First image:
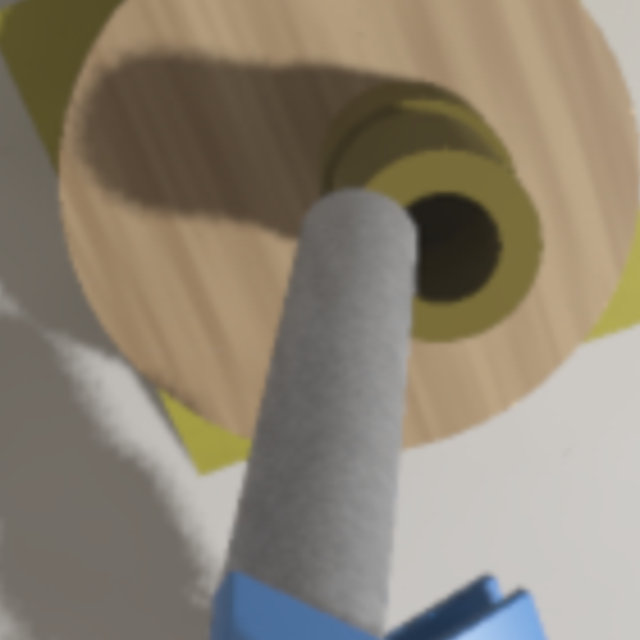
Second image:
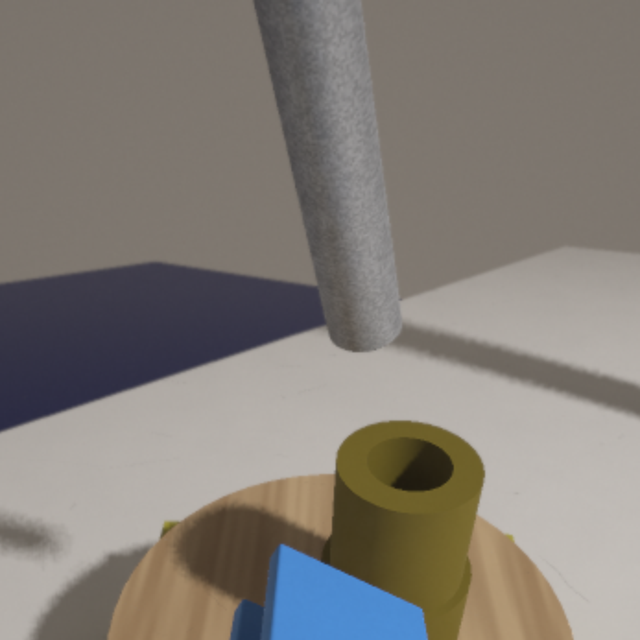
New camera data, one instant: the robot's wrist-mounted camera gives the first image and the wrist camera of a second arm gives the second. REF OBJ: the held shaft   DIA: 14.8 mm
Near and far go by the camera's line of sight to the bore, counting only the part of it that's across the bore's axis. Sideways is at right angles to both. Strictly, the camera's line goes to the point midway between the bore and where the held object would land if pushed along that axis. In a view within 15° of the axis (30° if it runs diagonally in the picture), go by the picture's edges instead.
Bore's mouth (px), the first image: [443, 248]
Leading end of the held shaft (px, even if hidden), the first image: [358, 235]
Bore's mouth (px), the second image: [410, 463]
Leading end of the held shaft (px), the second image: [366, 332]
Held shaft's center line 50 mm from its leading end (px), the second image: [319, 70]
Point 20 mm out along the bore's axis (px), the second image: [421, 379]
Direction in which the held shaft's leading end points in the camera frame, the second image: [0.18, 0.67, 0.72]
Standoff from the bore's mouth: 22.3 mm
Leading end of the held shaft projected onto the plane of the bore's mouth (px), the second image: [358, 423]
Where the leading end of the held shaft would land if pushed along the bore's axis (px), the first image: [348, 190]

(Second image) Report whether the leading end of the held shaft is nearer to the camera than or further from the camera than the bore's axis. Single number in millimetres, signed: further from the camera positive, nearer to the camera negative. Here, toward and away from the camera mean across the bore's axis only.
+12.2

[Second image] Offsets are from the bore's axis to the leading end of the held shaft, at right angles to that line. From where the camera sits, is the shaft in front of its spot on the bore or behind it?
behind

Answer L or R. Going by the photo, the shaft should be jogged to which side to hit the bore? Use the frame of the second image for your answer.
R

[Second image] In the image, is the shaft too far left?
Yes

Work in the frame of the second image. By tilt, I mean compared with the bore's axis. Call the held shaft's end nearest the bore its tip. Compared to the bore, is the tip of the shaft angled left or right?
Right.

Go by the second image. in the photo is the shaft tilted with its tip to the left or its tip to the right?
right

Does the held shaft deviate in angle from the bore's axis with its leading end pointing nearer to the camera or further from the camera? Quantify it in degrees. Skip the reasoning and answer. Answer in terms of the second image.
Further, 12°

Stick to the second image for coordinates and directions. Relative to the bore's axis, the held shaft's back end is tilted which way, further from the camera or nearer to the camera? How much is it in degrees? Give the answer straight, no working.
Nearer, 12°

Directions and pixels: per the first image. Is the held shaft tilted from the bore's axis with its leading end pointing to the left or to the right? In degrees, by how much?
Right, 12°
